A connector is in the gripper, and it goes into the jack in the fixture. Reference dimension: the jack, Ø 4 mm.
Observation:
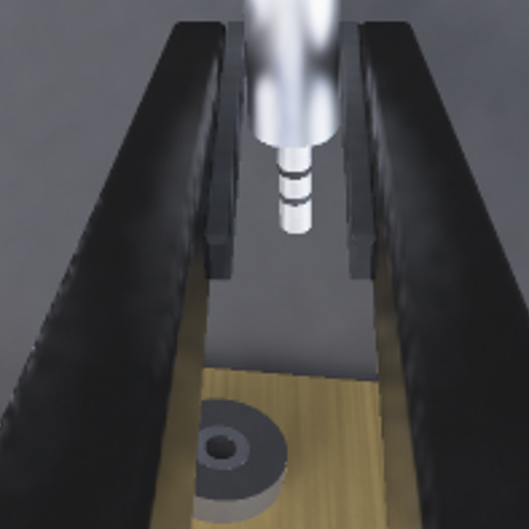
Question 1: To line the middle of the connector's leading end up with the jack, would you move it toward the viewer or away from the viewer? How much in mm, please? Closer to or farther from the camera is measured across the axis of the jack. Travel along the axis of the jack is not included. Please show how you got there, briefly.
Leading end at (296, 226), jack at (220, 447)
Gap along the axis ≈ 35.5 mm
Pushed straight in, it lands at (258, 464)
Its miss has a component of 10.8 px toward the viewer
Scale that way ≈ 6.16 px/mm
Offset = 10.8 / 6.16 = 1.8 mm
So: 1.8 mm away
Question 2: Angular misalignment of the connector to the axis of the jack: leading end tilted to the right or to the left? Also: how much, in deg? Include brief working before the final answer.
Leading end at (296, 226)
20 mm back along its center line: (292, 73)
If it were straight, that would be at (320, 71)
The difference has a component of 27.2 px to the left
At about 9.56 px/mm, that's 27.2 / 9.56 = 2.8 mm
Its rear end leans asin(2.8 / 20) = 8° that way, so its leading end points to the right
So: 8° right
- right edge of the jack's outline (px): (236, 450)
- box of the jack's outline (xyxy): [204, 435, 236, 459]
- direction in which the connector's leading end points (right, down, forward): [0.02, 0.89, 0.46]
